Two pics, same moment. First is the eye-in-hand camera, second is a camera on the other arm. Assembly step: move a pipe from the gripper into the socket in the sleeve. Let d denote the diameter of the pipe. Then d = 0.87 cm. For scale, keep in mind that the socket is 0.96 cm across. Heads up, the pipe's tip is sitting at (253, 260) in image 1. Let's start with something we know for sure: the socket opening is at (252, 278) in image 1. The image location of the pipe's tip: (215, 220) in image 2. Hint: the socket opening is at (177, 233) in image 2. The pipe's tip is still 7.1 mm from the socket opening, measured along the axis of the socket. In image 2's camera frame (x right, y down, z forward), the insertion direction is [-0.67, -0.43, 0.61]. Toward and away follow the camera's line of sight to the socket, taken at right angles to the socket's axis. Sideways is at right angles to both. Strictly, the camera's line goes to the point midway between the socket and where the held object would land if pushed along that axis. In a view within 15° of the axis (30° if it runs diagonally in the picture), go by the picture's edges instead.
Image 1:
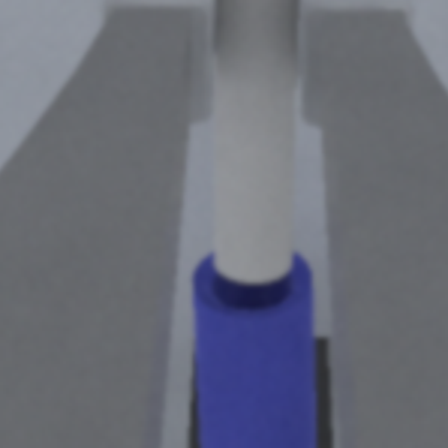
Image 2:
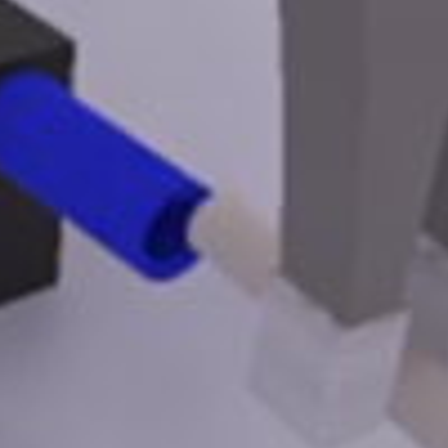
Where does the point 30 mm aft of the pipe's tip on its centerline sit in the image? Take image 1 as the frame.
(257, 17)
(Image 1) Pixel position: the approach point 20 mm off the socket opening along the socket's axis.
(247, 134)
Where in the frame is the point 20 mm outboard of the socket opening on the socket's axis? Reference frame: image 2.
(281, 308)
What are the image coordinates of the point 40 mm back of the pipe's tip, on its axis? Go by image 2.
(431, 405)
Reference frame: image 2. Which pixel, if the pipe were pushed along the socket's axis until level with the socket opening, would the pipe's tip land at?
(179, 195)
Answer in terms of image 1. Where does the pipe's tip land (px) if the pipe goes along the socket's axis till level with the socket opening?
(255, 310)
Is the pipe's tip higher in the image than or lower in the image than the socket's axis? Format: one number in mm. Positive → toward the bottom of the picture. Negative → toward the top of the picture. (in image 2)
-4
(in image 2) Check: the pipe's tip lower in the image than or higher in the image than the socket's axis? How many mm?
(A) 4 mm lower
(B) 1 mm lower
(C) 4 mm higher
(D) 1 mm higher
C
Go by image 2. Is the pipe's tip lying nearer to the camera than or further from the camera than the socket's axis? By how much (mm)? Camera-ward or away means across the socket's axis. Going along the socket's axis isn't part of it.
Nearer, 4 mm
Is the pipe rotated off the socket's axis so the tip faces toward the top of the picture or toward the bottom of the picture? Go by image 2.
Up
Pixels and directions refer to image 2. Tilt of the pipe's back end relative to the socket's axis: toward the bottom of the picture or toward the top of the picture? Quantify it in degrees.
Down, 5 degrees
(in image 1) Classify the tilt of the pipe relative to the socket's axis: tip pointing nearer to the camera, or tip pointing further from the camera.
Nearer
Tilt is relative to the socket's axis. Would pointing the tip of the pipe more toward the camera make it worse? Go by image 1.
Yes
